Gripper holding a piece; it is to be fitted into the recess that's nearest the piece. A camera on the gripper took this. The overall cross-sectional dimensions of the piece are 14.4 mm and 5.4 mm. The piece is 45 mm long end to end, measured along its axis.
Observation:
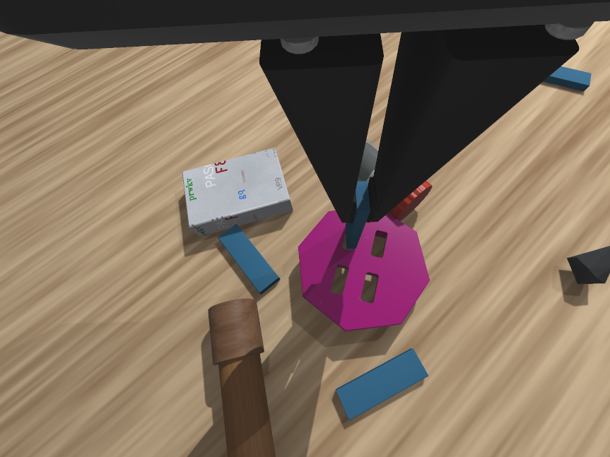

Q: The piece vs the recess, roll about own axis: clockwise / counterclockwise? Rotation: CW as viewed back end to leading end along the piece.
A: Counterclockwise
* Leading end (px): (350, 236)
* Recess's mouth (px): (350, 236)
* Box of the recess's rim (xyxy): [341, 223, 359, 251]
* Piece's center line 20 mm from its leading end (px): (354, 222)
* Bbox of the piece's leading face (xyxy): [345, 225, 356, 248]
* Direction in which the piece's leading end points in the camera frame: [0.00, 0.36, 0.93]
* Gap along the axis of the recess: 1.3 mm
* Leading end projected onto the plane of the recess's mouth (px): (350, 237)
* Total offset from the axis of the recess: 0.5 mm
